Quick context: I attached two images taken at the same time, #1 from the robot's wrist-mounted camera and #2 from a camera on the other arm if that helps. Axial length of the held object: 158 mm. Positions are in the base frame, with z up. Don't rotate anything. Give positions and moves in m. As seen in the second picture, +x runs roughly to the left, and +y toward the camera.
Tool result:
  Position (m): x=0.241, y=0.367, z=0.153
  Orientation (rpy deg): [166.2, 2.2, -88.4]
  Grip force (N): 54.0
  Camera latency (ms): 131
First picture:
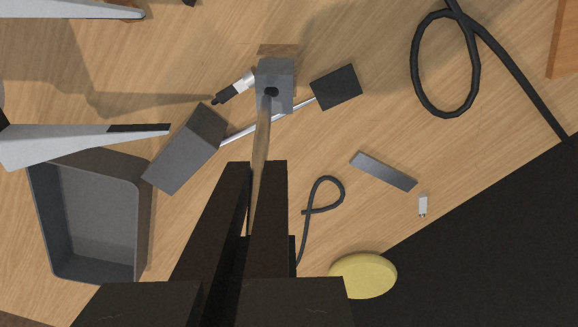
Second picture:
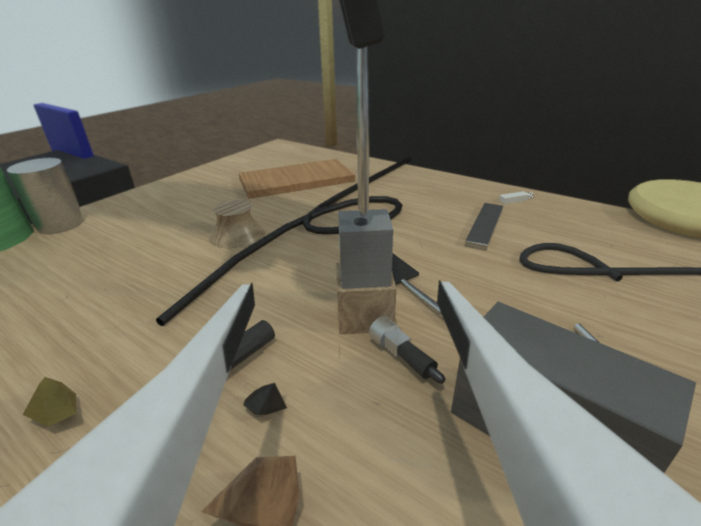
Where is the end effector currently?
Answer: x=0.241, y=0.367, z=0.153
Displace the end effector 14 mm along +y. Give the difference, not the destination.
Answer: x=0.000, y=0.014, z=0.000
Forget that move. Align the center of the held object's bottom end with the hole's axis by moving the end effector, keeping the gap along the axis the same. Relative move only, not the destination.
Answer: x=0.001, y=-0.003, z=0.000
